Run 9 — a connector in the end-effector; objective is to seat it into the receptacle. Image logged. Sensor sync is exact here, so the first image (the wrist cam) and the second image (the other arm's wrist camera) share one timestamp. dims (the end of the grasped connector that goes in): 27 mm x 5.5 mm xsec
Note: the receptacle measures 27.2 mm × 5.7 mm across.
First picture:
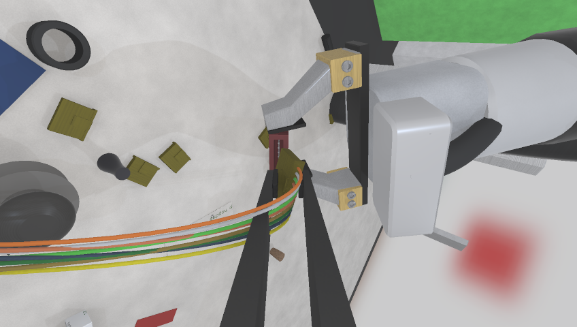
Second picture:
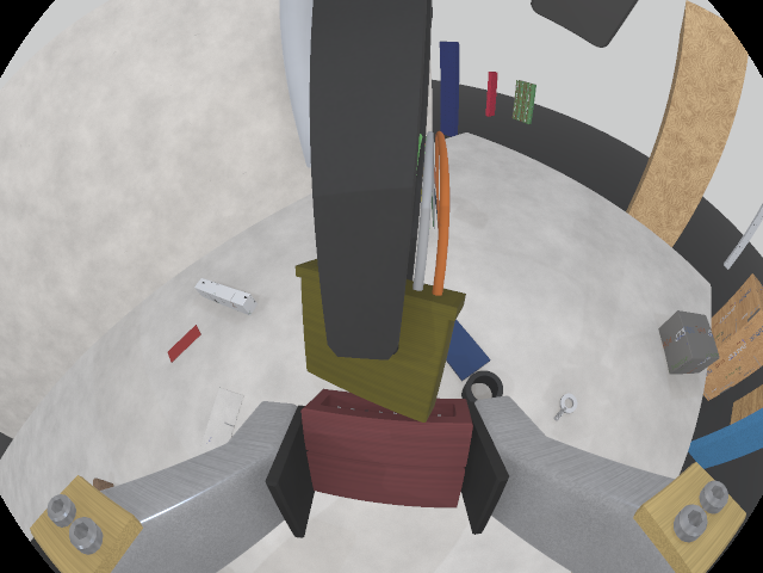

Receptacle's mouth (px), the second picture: (387, 406)
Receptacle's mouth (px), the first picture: (278, 160)
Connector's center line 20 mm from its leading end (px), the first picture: (290, 183)
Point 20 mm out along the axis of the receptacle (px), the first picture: (277, 177)
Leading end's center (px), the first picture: (279, 169)
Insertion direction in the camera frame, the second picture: [-0.01, 1.00, 0.03]

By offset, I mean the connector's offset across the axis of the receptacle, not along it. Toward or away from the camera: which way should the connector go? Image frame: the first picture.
Toward the camera

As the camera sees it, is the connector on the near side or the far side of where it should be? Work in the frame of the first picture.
the far side

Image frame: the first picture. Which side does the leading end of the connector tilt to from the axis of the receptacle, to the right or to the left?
Left

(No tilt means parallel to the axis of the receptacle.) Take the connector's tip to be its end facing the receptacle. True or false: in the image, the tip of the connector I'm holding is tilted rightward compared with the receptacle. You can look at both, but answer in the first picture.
False

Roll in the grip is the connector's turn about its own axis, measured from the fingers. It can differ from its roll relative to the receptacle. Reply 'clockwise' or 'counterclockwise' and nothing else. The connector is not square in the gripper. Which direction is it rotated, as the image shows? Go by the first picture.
clockwise

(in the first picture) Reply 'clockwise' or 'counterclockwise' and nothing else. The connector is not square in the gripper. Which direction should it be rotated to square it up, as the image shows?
counterclockwise
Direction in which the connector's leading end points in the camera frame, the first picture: [-0.31, -0.38, 0.87]
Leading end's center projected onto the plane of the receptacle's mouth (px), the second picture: (366, 406)
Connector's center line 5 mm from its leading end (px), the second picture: (367, 370)

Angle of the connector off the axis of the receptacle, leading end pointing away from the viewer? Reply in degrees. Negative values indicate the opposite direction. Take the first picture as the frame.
8
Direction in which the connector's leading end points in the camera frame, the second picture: [-0.07, 0.93, 0.36]

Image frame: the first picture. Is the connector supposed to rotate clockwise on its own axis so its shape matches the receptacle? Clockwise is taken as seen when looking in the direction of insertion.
No

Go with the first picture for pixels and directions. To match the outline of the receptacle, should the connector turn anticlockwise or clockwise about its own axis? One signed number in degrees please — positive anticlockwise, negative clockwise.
17
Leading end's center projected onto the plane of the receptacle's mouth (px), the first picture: (279, 166)
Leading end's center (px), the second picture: (366, 389)
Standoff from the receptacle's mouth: 3.8 mm

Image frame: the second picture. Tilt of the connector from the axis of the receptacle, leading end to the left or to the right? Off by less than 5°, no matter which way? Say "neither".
neither

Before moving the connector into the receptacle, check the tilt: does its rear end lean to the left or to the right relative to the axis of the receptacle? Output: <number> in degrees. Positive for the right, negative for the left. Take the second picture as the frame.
3
